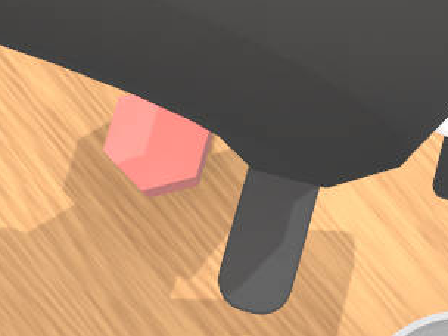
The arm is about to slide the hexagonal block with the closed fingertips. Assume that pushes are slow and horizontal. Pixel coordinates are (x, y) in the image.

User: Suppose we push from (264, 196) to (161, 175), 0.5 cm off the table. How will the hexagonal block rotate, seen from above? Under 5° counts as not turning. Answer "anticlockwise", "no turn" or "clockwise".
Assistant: clockwise

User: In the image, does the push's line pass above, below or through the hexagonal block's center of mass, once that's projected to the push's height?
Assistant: Below it

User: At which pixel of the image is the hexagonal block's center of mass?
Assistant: (160, 142)

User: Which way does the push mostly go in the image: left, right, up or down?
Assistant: left
